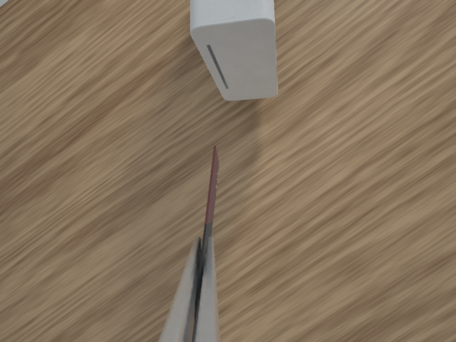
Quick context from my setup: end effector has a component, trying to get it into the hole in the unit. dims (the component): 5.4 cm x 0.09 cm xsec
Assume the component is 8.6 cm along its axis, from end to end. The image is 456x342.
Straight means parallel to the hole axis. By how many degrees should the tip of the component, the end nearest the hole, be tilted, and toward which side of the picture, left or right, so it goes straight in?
8° to the left
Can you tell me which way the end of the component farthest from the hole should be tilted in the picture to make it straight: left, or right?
Right
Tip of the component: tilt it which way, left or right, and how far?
8° to the left
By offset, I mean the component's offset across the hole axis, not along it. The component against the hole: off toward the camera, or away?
toward the camera
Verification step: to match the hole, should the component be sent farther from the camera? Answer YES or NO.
YES
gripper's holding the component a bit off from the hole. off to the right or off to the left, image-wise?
to the left
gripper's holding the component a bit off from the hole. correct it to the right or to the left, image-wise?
to the right
